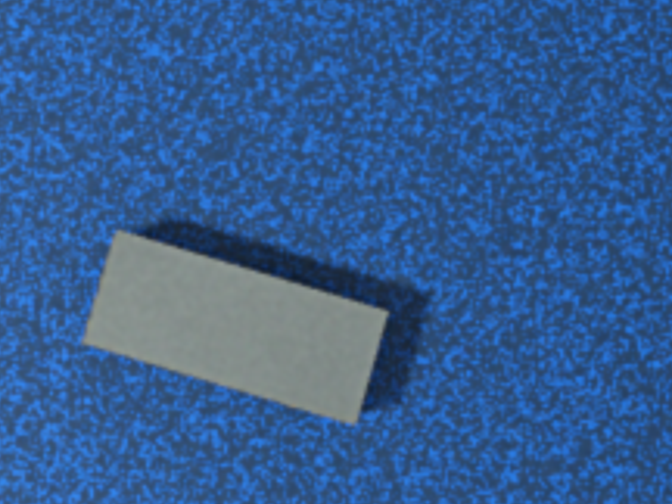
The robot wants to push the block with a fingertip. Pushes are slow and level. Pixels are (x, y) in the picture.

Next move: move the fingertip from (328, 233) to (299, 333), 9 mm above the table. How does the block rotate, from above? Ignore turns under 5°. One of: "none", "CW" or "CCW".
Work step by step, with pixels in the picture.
In the picture, it goes mostly down.
The center of mass is at (229, 328).
The push's line passes right of the center of mass.
Pushing down, right of the center of mass, turns it clockwise.
Answer: CW
